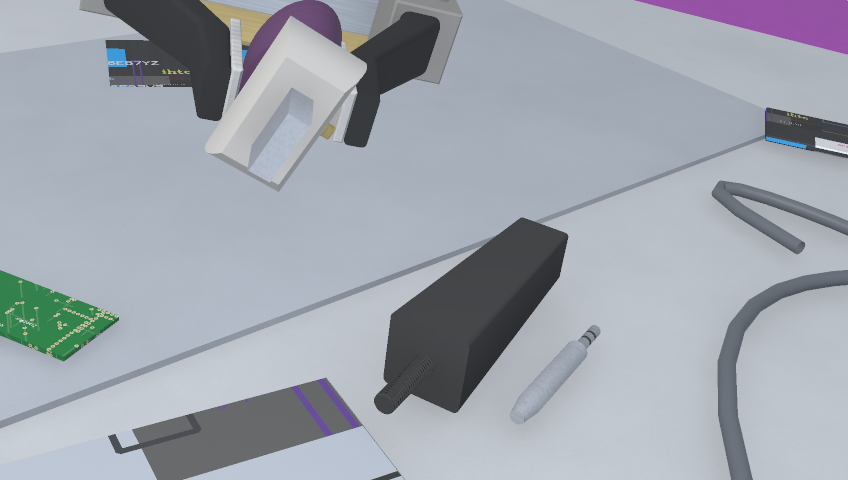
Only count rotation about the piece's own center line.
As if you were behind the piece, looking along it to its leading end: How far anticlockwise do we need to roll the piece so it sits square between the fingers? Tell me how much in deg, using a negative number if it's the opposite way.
-18.6

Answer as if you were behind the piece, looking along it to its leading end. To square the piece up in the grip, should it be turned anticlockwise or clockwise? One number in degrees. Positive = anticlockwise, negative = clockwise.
-18.6
